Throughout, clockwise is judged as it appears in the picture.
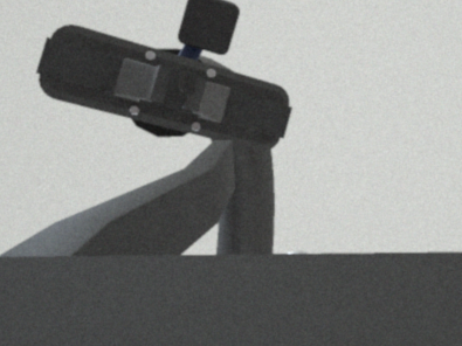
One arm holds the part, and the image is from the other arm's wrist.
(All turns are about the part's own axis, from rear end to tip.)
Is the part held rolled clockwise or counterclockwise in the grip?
counterclockwise
